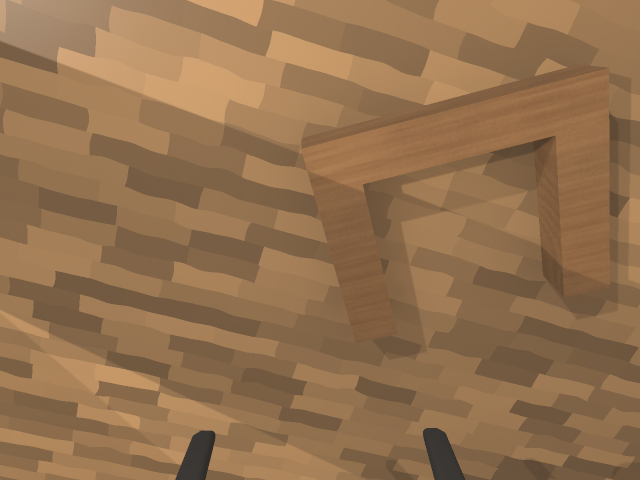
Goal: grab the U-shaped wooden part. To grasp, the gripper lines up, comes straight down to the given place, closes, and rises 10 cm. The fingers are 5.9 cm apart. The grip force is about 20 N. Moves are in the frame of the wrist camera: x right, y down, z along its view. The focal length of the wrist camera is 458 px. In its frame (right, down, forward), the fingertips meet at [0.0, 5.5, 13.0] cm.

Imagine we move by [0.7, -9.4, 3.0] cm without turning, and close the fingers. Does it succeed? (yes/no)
no
